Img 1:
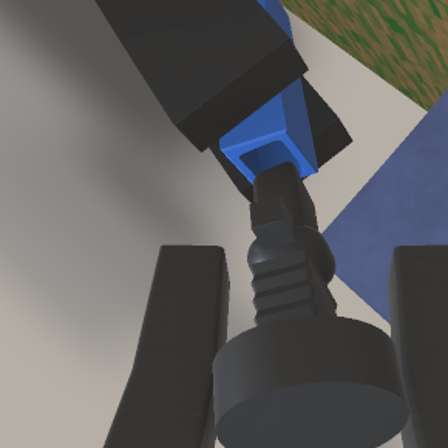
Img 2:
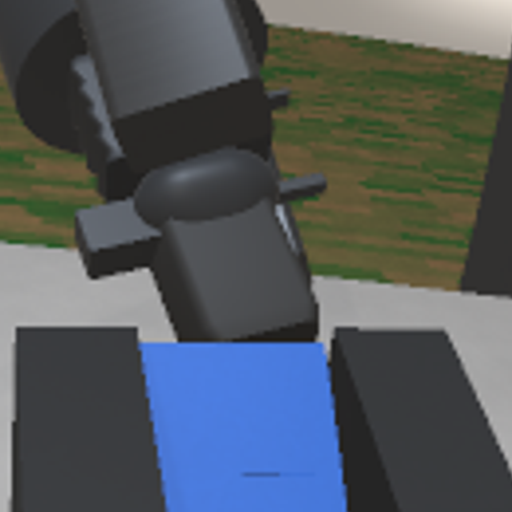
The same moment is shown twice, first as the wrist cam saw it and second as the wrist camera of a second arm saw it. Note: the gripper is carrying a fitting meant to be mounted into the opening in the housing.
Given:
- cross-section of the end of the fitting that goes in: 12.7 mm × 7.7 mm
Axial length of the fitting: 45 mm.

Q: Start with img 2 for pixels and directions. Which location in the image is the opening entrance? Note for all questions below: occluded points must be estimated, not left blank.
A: [218, 373]

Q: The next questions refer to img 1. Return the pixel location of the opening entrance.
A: [271, 163]

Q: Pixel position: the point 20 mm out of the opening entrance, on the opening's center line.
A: [289, 274]

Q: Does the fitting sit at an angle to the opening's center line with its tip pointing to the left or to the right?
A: right

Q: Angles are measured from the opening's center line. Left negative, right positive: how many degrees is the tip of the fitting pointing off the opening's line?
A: 2°

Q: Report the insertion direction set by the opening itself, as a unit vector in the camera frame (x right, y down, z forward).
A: [-0.16, -0.77, 0.62]

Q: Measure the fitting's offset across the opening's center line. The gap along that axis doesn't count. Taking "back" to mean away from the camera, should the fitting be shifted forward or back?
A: forward

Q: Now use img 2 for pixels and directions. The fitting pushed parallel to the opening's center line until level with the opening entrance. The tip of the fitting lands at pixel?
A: [266, 373]

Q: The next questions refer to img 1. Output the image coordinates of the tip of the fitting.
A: [282, 185]

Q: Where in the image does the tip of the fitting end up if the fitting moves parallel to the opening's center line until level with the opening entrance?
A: [280, 173]

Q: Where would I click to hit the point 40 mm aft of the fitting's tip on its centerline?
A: [309, 398]

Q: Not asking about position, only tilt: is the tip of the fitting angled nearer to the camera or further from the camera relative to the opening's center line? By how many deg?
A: further, 14°

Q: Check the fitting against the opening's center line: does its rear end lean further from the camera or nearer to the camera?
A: nearer

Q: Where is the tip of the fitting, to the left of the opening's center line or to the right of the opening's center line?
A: right

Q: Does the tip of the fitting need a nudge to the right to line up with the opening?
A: no

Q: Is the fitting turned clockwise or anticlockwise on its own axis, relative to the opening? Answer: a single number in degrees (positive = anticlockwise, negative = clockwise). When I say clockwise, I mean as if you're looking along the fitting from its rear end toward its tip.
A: -4

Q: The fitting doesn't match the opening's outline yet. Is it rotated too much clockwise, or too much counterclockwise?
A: It's rotated too much clockwise.

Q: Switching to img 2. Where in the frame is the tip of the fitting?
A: [263, 350]

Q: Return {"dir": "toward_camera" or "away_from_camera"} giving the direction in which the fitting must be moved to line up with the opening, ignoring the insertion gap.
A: {"dir": "toward_camera"}
